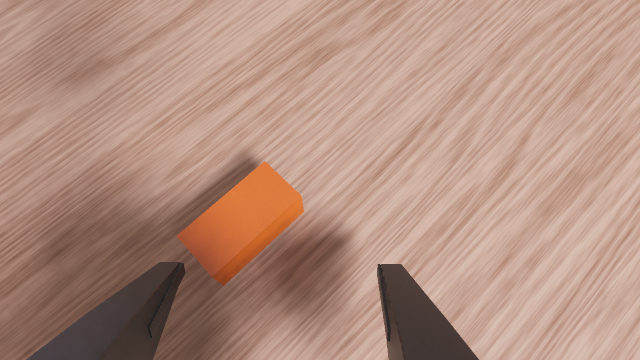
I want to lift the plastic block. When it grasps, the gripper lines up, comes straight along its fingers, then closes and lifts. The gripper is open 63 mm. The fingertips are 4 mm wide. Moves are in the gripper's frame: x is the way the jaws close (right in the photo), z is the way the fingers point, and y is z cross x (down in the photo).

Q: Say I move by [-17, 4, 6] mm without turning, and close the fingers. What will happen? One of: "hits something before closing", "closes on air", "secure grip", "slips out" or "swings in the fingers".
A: slips out

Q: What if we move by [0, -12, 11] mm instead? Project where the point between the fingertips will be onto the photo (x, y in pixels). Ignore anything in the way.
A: [281, 218]

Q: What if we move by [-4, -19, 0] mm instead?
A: [263, 217]

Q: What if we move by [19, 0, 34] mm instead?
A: [336, 215]

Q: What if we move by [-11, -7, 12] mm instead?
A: [249, 229]

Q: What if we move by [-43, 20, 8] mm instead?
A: [169, 297]
